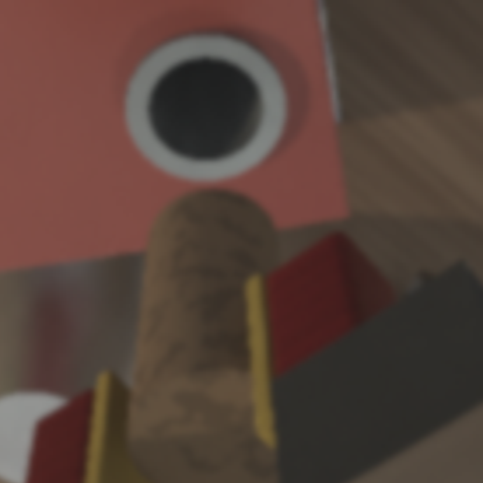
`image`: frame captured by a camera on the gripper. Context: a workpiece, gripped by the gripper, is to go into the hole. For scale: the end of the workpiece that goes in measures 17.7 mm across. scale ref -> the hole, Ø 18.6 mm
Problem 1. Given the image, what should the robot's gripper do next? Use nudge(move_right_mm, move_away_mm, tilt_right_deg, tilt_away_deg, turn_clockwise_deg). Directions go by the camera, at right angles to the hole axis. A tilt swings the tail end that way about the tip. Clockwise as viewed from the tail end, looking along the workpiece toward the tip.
nudge(-0.3, 0.1, 0, 0, 0)
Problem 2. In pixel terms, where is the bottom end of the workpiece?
[213, 244]
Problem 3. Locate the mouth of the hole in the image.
[205, 110]
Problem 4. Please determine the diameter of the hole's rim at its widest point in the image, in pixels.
116 px
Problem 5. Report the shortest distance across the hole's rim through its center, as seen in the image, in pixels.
104 px
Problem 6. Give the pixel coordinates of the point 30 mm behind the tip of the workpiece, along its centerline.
[218, 392]
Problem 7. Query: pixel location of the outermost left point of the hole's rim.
[147, 112]
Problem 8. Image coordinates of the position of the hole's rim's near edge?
[203, 56]
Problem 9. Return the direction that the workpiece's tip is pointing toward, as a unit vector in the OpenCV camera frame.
[-0.01, -0.34, 0.94]
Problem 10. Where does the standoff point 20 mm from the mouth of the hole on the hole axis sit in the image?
[207, 169]
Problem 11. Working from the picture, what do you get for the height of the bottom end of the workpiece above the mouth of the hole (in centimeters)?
4.1 cm
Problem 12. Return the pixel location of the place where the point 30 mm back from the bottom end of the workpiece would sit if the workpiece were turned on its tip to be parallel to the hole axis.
[218, 392]
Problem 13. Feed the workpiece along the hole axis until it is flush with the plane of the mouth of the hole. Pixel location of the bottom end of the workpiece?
[207, 109]
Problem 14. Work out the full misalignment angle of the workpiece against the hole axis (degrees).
0°
